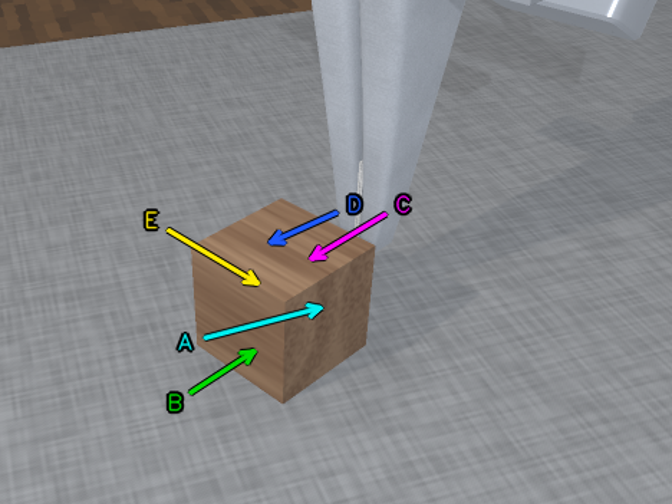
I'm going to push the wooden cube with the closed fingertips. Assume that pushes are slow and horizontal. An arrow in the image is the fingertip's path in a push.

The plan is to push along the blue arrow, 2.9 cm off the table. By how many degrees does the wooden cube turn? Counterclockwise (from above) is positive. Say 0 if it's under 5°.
17
